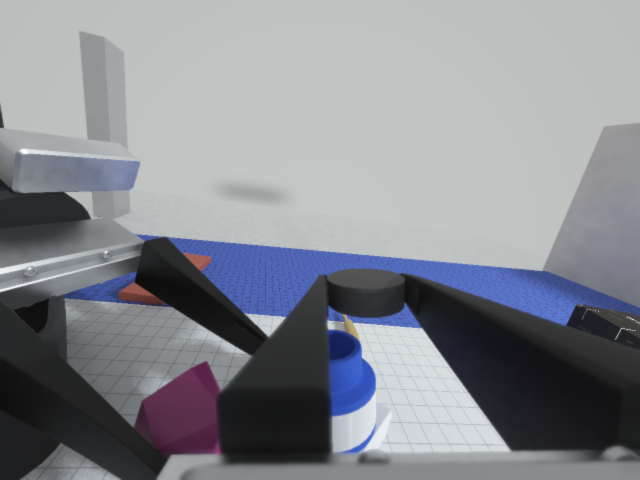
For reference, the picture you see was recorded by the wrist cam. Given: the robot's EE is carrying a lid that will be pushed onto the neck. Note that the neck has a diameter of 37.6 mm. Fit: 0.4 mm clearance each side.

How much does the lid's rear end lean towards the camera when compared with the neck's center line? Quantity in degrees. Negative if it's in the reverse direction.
0.0
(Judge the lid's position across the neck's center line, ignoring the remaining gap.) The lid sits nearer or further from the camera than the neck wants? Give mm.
Further, 8 mm.
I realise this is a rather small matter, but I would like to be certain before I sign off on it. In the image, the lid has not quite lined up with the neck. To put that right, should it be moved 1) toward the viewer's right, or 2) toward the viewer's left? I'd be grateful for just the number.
2
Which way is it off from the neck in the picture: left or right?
Right
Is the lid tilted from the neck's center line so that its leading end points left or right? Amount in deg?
0.0 degrees
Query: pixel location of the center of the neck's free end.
[328, 344]
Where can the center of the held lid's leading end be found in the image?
[365, 302]
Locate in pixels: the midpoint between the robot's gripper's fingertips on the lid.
[362, 284]
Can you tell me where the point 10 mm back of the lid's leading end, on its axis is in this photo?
[365, 285]
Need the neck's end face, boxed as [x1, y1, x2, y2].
[296, 329, 360, 363]
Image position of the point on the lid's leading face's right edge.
[403, 302]
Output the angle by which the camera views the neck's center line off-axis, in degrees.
60.6
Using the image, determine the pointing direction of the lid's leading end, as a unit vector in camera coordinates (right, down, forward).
[0.02, 0.99, 0.12]
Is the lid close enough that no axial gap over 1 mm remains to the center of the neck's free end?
No
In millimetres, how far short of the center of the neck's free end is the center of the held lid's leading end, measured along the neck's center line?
22 mm
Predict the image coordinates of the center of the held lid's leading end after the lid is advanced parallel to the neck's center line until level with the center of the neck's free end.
[365, 338]
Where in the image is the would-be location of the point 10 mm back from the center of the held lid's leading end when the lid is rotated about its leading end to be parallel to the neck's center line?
[365, 285]
